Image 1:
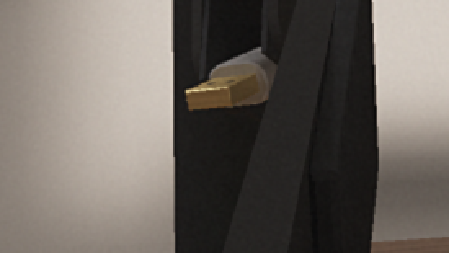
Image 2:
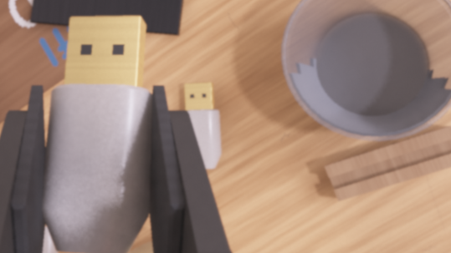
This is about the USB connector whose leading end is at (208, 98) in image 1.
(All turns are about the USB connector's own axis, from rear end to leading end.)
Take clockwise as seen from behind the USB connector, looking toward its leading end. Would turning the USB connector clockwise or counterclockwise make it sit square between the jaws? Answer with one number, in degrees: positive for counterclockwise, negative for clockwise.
-15
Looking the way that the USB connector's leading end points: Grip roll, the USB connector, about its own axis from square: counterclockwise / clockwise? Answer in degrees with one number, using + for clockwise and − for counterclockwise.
-15
